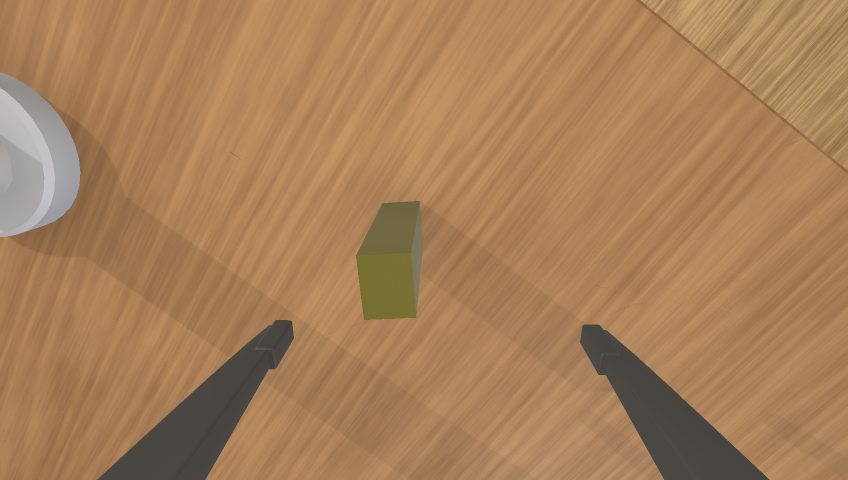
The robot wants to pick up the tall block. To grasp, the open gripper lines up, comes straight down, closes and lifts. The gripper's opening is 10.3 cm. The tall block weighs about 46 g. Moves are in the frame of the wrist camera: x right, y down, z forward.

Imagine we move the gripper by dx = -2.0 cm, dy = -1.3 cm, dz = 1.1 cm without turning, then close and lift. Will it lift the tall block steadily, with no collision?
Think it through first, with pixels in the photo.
Open fingertips: (250, 288) and (517, 292)
Their height above the table: 8.8 cm
Way in: clear.
Between the pads: nothing. They close 0.4 cm short of it.
Answer: No

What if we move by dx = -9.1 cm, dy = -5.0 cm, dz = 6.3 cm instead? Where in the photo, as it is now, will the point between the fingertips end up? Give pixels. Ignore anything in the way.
(253, 206)

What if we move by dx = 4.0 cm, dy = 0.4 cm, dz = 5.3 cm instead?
(514, 315)

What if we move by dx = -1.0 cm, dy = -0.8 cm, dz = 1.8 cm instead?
(409, 301)

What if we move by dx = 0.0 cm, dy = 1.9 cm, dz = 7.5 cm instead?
(431, 336)

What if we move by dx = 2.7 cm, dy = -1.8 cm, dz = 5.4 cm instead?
(488, 271)

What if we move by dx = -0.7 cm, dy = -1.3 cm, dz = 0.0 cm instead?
(414, 294)

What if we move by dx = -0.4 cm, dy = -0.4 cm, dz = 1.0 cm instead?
(424, 314)

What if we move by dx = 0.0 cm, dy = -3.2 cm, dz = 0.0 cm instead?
(435, 243)
